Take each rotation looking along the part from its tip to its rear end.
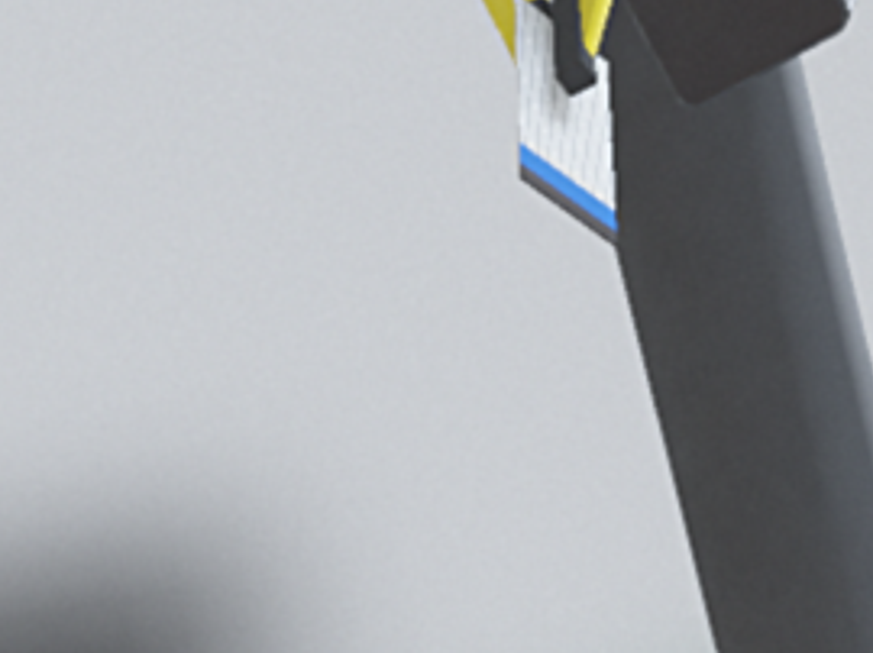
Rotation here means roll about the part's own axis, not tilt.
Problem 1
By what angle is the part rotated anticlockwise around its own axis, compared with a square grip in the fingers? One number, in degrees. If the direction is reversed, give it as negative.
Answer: +13
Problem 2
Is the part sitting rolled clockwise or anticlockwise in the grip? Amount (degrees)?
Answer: Anticlockwise, 13°
